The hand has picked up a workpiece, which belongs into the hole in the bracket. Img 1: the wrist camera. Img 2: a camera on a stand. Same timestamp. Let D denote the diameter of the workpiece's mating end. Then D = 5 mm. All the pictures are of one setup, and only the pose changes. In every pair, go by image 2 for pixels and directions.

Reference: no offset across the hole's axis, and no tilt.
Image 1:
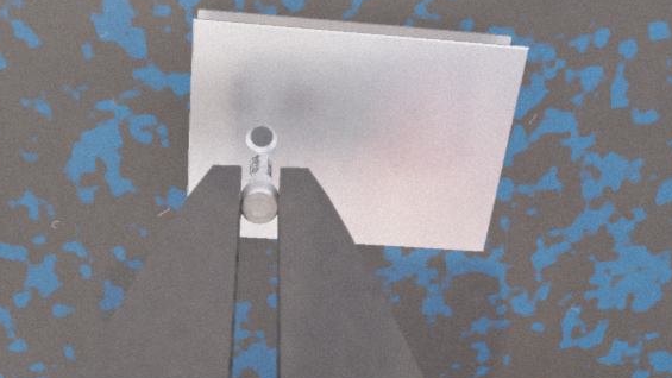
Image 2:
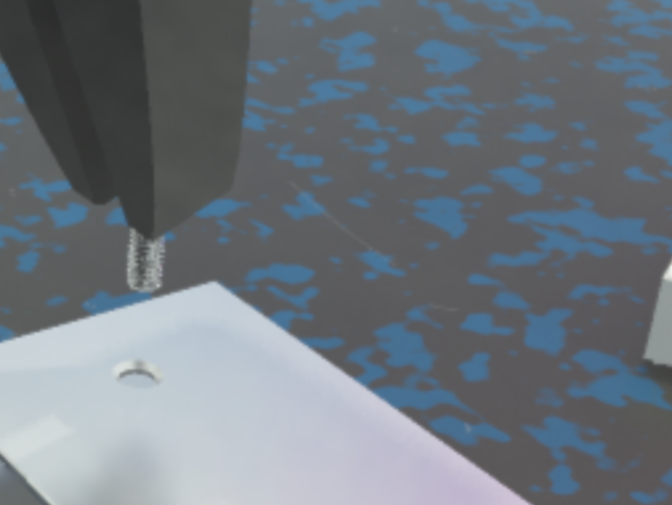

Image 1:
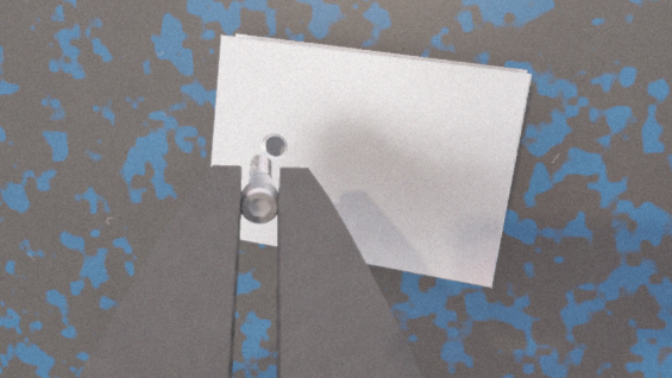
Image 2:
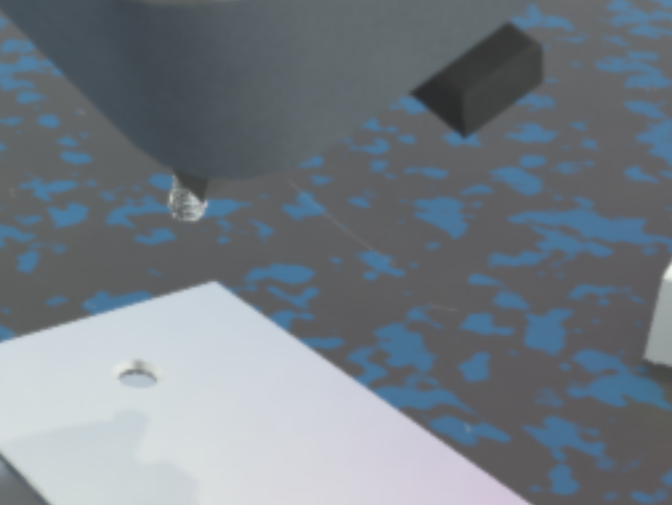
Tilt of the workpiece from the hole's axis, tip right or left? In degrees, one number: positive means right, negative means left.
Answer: -3
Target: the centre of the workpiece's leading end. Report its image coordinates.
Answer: (186, 209)
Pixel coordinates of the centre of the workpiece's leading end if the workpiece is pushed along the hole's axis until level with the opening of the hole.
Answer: (172, 385)

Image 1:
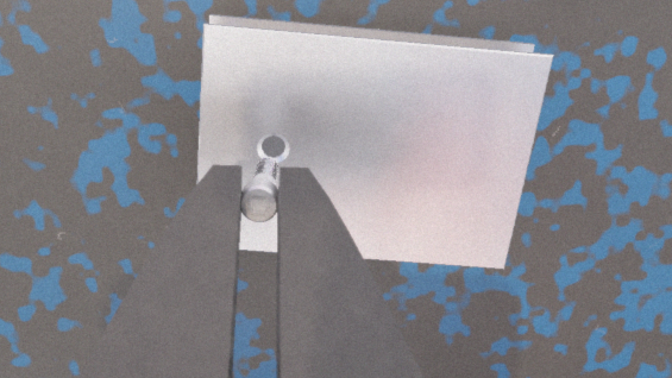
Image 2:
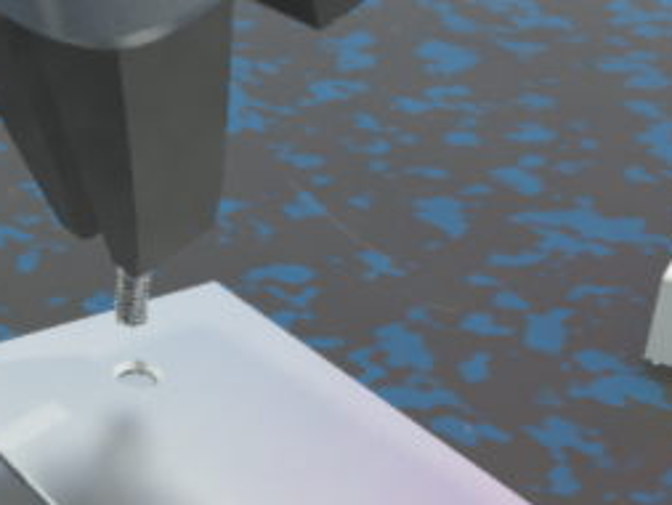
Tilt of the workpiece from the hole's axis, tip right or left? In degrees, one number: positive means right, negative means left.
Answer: 0
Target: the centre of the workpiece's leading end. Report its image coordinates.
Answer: (131, 320)
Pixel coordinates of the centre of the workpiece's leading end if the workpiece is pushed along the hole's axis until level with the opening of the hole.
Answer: (127, 372)
